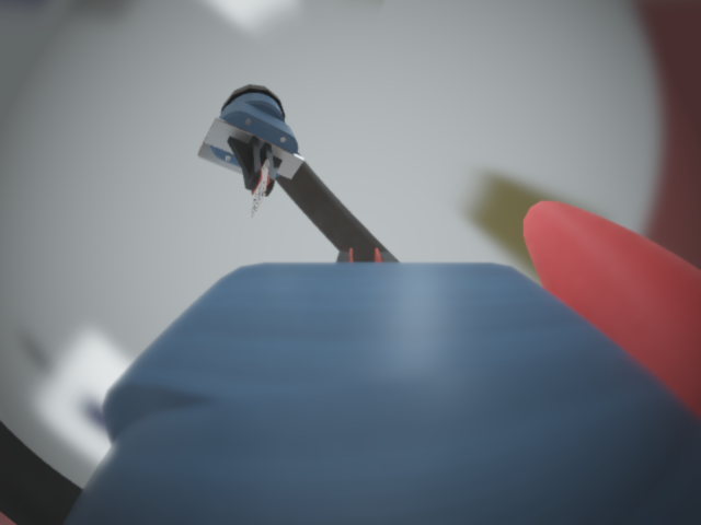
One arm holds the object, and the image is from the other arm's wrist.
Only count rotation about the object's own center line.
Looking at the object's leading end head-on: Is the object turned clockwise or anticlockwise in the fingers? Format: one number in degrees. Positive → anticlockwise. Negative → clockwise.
9
